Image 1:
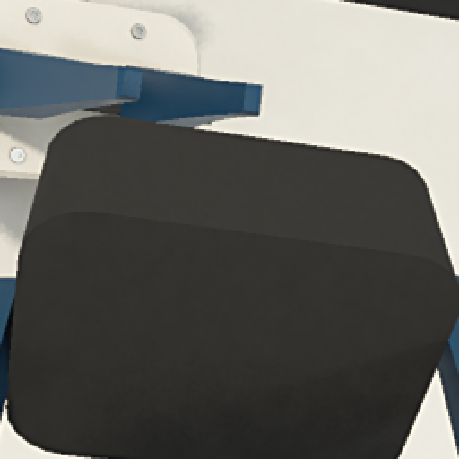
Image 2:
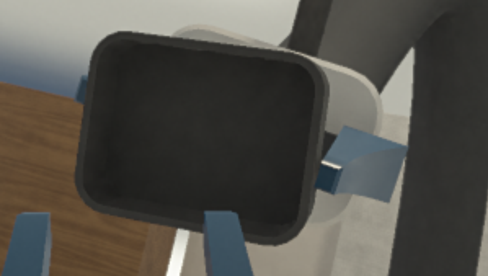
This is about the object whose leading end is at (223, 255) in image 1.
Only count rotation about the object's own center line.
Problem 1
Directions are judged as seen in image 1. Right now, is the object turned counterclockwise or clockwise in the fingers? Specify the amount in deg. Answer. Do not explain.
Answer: Clockwise, 10.3 degrees
